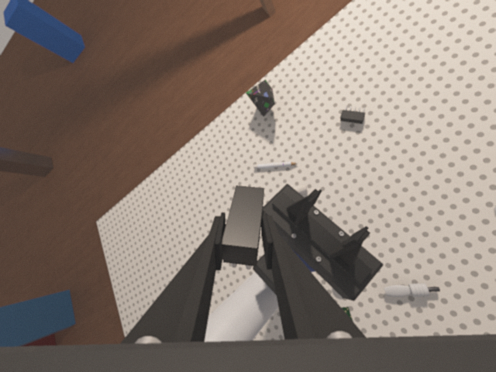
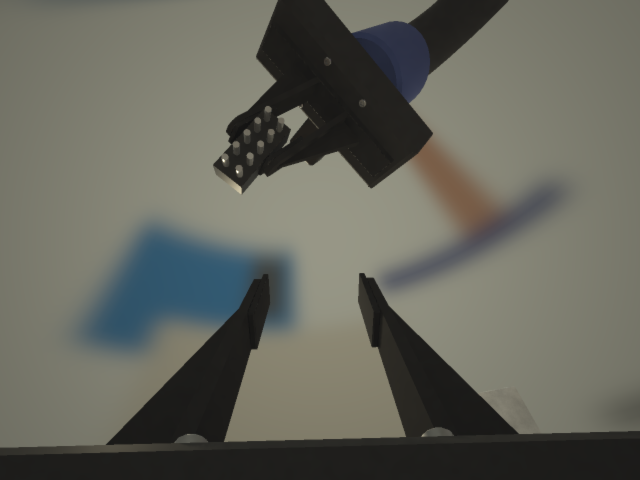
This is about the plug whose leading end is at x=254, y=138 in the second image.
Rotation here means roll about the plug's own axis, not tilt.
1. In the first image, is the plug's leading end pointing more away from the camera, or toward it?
away
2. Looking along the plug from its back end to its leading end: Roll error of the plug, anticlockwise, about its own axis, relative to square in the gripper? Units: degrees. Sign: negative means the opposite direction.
-8.7
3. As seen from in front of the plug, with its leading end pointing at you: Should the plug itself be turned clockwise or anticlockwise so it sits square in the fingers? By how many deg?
8.7° clockwise
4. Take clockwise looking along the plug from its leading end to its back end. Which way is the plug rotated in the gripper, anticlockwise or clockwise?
anticlockwise
